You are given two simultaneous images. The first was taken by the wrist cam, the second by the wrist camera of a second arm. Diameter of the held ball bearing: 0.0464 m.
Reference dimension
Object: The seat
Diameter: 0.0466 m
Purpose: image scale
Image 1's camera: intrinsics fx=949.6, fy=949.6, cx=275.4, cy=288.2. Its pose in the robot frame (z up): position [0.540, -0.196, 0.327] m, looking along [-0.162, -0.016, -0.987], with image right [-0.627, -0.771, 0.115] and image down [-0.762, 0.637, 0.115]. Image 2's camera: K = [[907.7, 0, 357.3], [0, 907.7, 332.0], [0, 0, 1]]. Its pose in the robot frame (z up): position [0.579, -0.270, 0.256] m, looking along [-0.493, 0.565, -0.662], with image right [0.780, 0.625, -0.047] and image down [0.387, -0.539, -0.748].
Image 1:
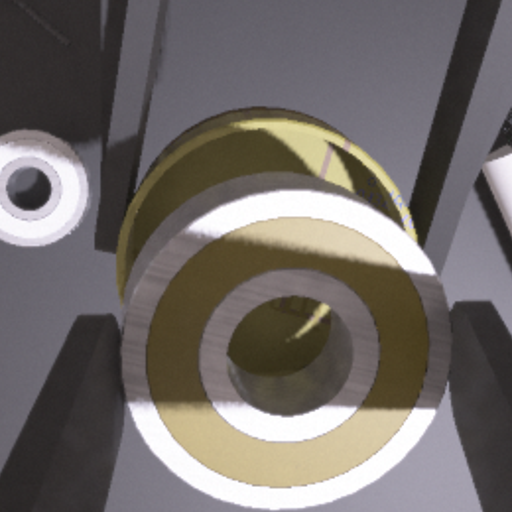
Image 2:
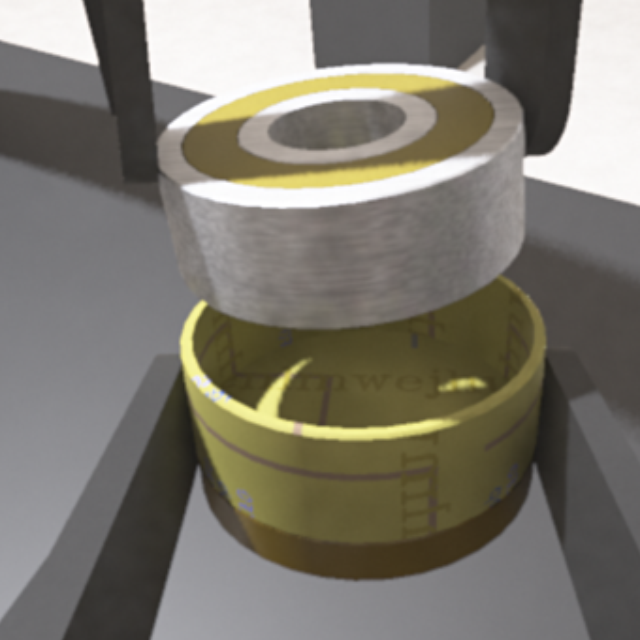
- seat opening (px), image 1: (268, 272)
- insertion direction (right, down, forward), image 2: [0.03, 0.85, 0.53]
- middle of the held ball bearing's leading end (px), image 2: (350, 234)
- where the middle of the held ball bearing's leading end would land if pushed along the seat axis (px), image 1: (270, 302)
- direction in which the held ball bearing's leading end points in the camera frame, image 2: [0.10, 0.83, 0.55]
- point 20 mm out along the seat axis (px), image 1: (276, 308)
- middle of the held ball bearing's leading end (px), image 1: (274, 323)
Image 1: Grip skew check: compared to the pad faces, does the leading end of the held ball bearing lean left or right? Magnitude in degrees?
7.8° left
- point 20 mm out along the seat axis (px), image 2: (358, 187)
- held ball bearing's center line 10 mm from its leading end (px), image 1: (284, 344)
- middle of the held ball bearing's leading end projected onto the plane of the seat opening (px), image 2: (352, 305)
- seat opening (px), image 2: (362, 323)
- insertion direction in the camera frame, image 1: [-0.06, -0.27, 0.96]
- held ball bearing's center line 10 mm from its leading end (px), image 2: (341, 165)
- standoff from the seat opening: 11.2 mm
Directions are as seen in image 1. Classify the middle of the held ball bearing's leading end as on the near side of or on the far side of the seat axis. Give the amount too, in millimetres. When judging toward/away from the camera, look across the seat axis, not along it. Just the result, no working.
5.1 mm to the far side
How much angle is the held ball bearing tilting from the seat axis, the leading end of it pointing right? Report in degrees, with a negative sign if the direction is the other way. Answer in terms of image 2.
+4.2
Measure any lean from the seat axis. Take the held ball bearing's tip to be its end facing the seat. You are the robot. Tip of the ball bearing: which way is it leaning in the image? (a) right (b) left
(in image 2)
a
